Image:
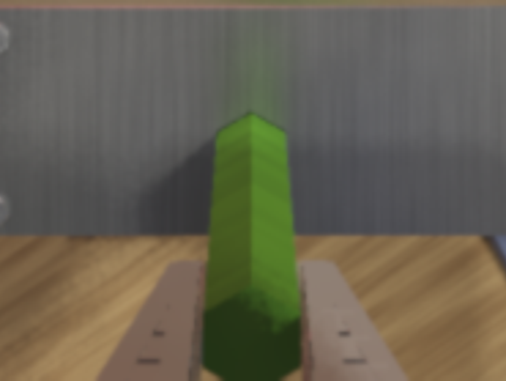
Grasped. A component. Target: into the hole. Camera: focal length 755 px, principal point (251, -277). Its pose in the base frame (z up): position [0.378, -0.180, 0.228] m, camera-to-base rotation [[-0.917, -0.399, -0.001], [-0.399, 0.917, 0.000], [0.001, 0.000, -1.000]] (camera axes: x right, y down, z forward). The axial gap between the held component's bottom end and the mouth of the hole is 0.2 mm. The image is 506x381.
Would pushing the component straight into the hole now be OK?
Yes. It's lined up and straight, so slide it straight in.
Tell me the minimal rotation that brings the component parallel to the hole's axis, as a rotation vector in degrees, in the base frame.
[0, 0, 0]
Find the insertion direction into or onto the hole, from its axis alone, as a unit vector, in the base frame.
[0.00, 0.00, -1.00]
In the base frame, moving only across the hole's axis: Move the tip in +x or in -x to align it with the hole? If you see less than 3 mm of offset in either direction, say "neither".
neither
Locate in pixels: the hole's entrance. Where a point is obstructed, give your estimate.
(251, 151)
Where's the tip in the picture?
(251, 152)
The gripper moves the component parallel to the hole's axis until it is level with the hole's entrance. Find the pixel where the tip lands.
(251, 152)
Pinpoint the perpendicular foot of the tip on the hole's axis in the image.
(251, 152)
